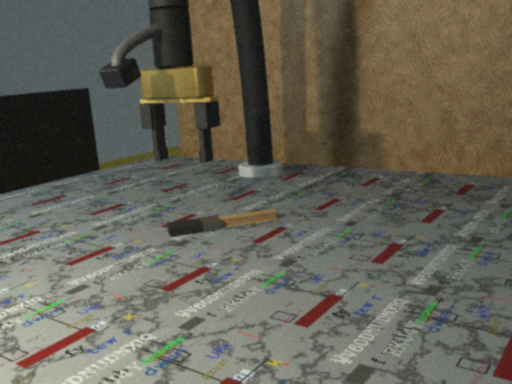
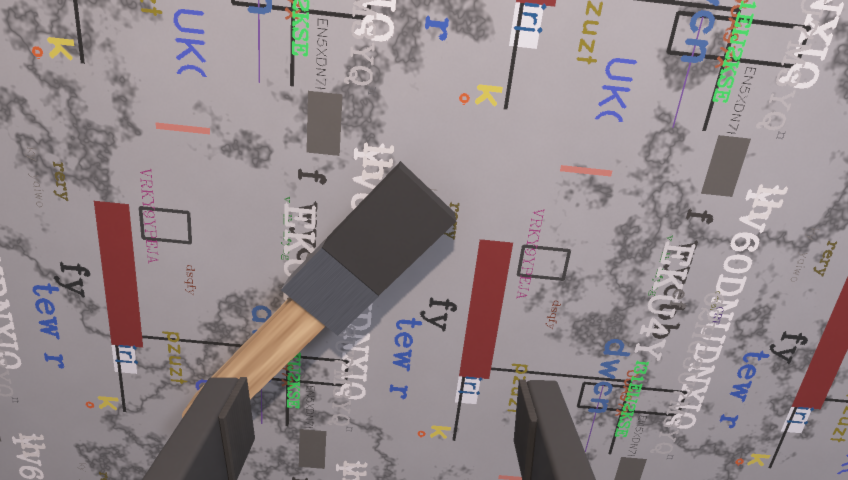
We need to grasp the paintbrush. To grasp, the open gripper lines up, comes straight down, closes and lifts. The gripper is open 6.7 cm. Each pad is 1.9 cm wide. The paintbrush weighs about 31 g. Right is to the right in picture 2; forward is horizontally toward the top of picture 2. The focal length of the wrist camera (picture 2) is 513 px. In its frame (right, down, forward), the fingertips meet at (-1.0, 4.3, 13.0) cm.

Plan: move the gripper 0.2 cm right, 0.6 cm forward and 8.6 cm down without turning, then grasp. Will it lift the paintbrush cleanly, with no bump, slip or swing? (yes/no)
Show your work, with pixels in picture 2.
Open fingertips: (322, 256) and (487, 257)
Their height above the table: 1.0 cm
Way in: a finger hits the paintbrush at (322, 279).
Answer: no
